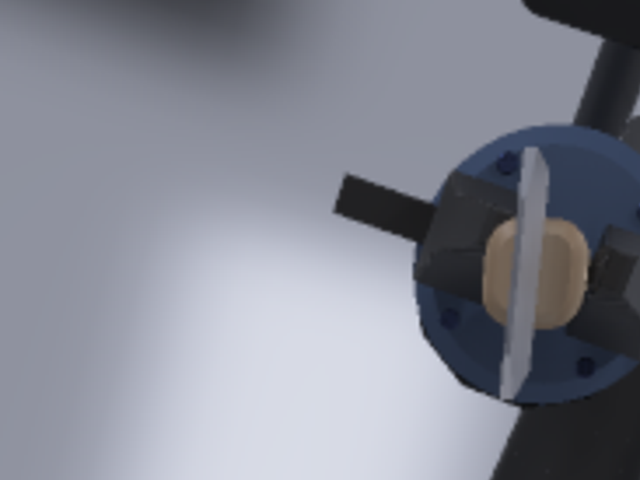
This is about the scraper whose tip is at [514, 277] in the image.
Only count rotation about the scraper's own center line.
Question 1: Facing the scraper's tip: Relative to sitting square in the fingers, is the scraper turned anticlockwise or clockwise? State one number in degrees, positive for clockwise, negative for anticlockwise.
-16

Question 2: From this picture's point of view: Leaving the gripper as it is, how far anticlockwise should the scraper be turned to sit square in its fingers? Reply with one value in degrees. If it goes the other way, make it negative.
-16

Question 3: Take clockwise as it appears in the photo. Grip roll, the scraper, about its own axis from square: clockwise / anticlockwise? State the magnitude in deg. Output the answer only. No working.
Anticlockwise, 16°
